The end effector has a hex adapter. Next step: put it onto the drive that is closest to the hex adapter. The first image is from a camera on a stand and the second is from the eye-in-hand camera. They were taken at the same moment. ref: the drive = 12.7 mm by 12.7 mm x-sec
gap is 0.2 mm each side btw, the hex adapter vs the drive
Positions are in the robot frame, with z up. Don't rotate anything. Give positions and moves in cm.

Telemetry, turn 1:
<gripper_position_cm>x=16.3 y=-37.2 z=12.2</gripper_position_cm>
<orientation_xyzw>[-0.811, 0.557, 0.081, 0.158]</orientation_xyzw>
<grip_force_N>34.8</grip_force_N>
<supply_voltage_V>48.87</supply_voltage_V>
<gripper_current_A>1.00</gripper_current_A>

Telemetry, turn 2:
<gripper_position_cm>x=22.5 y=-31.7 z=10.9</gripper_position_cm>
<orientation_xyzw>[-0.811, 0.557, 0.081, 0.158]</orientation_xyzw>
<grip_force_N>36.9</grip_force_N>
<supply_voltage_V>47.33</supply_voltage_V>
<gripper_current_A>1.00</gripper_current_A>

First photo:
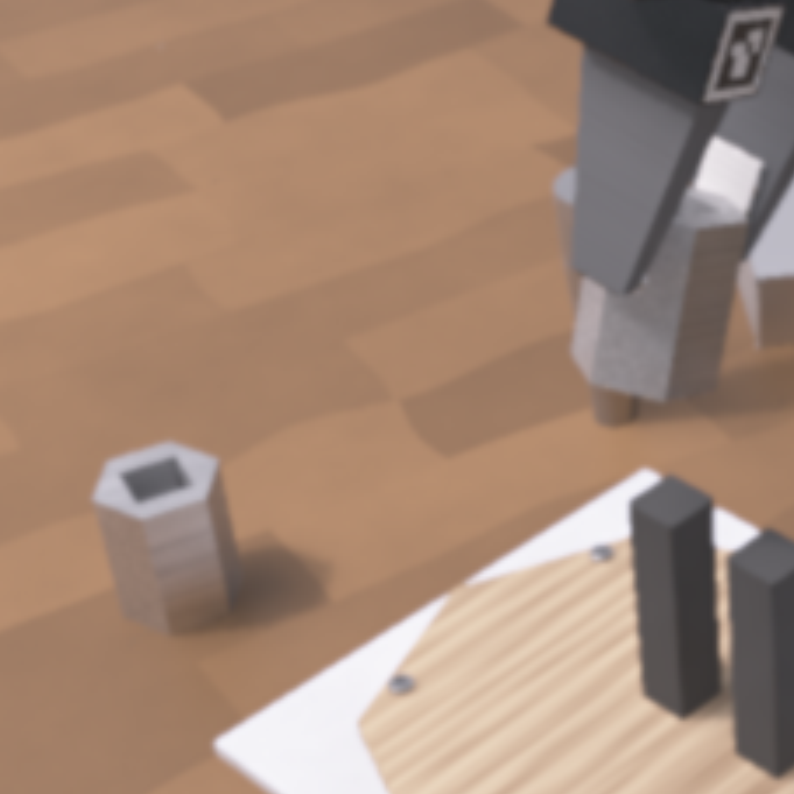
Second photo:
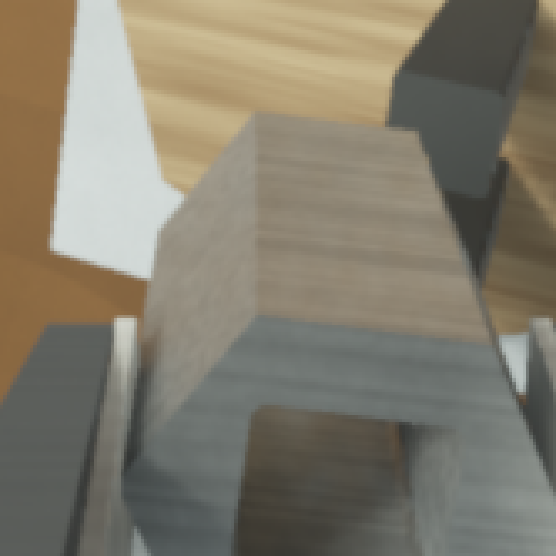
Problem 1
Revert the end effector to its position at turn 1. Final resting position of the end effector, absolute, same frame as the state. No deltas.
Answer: x=16.3 y=-37.2 z=12.2
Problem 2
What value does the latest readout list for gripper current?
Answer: 1.00 A
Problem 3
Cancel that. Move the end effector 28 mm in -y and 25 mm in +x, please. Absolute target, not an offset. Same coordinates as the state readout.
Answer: x=25.0 y=-34.5 z=10.9
